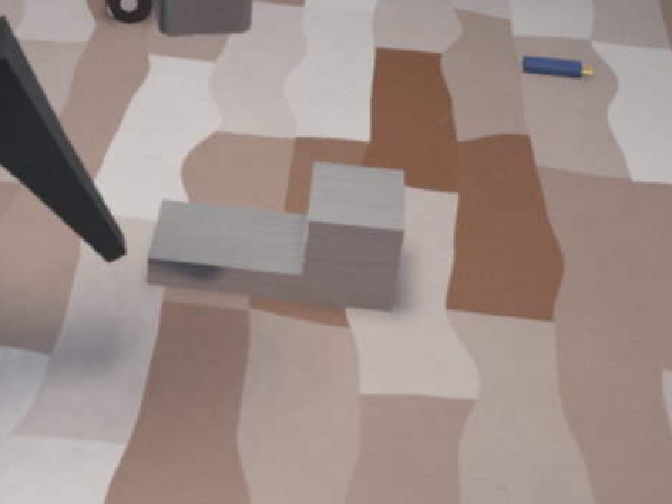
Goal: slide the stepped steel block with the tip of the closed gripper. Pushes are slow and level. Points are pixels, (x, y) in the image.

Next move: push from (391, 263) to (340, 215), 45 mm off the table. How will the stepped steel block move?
It slides, and turns counterclockwise by about 15° (seen from above).
